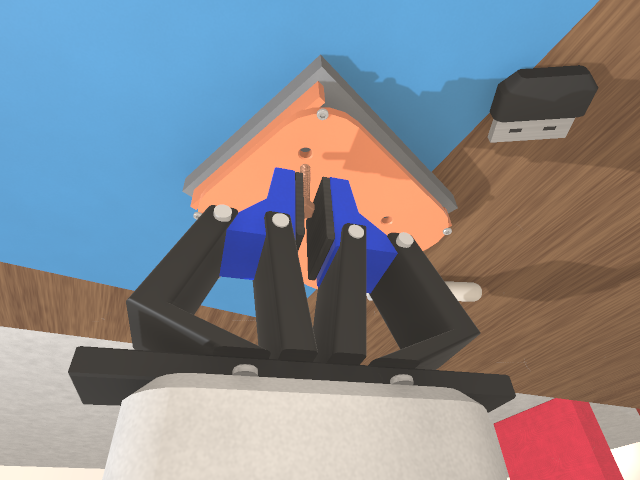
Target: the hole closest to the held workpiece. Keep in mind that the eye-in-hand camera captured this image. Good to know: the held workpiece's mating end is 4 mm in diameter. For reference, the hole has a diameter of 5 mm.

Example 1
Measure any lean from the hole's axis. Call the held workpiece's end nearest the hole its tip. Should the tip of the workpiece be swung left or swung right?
It should be swung left.
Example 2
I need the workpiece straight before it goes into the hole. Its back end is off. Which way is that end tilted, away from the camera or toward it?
Toward the camera.
